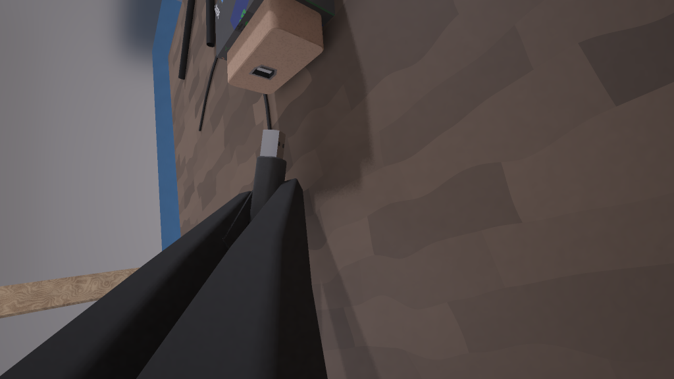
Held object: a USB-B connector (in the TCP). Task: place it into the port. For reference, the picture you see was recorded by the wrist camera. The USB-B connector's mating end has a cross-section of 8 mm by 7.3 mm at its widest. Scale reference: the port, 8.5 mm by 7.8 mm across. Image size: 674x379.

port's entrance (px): (264, 72)
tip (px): (275, 132)
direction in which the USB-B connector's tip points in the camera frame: [0.09, -0.99, 0.09]
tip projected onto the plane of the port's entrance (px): (272, 73)

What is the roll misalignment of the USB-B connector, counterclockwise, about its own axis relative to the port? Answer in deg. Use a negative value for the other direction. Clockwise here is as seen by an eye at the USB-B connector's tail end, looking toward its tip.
-32

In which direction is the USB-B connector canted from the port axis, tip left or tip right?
right

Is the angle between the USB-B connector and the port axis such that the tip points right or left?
right
